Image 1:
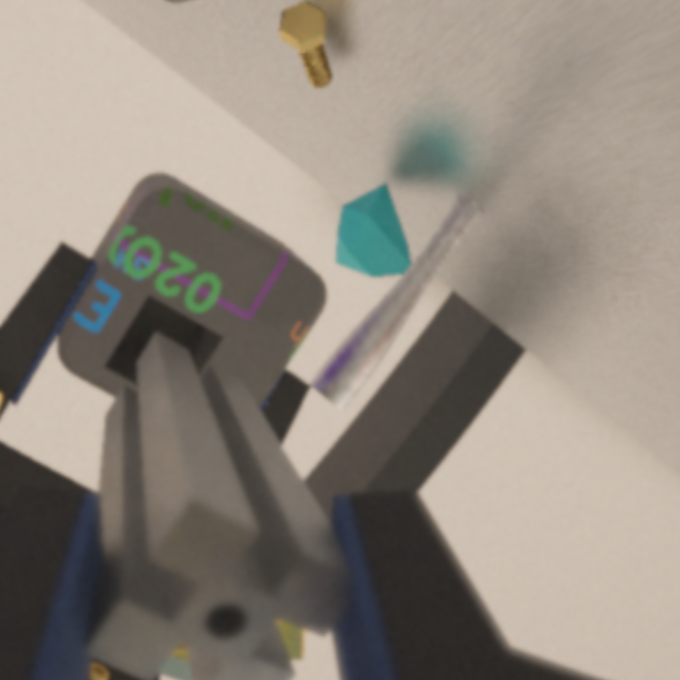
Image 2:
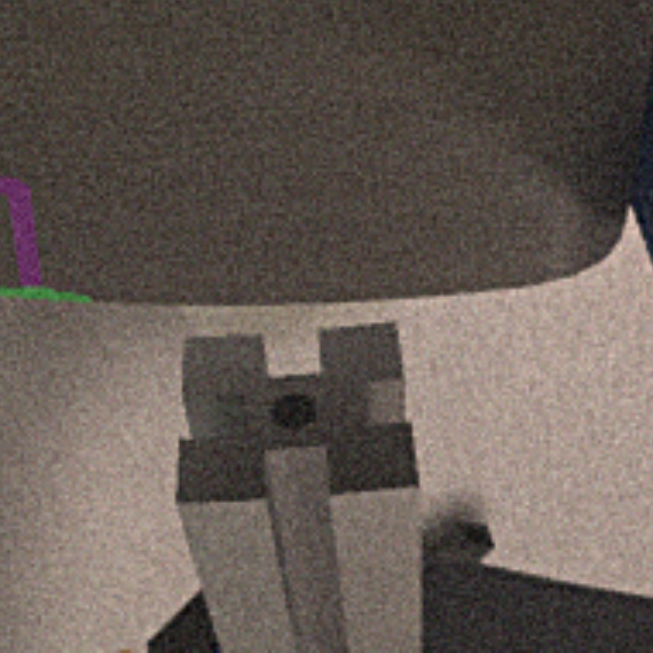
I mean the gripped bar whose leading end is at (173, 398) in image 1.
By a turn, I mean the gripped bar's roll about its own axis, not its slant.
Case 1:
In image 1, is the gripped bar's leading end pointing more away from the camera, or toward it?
Away
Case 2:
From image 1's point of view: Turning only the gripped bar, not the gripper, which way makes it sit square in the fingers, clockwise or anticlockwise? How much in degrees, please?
31 deg anticlockwise
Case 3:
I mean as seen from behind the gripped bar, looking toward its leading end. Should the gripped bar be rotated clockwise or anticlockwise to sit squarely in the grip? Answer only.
Anticlockwise
